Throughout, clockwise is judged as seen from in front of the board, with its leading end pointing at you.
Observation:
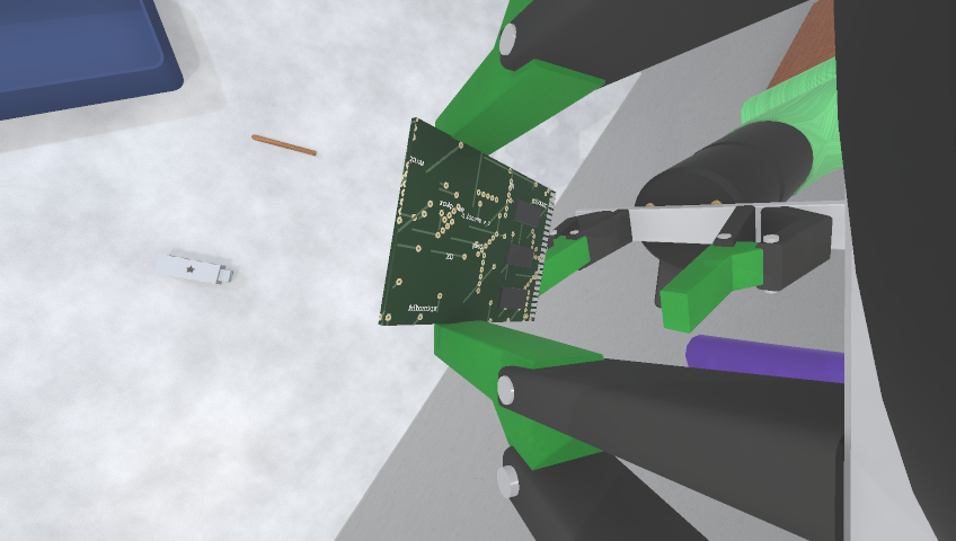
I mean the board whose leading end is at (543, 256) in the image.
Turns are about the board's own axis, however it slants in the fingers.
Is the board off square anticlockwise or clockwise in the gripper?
Anticlockwise
